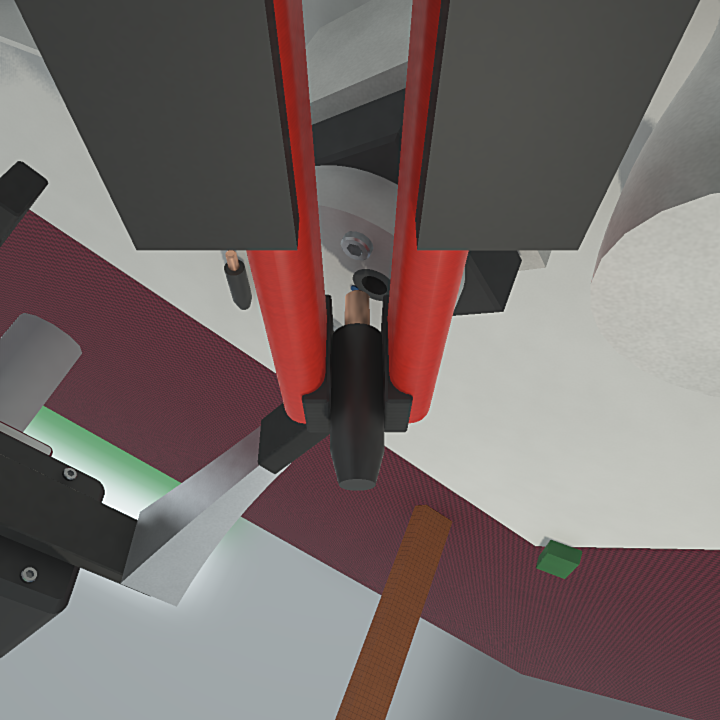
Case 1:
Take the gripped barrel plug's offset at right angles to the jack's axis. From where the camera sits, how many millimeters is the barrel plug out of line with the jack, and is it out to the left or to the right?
2.5 mm, to the left

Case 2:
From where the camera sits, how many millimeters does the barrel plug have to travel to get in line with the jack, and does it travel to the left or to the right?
2.5 mm, to the right

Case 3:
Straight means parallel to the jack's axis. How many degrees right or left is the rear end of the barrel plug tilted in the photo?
22° right.
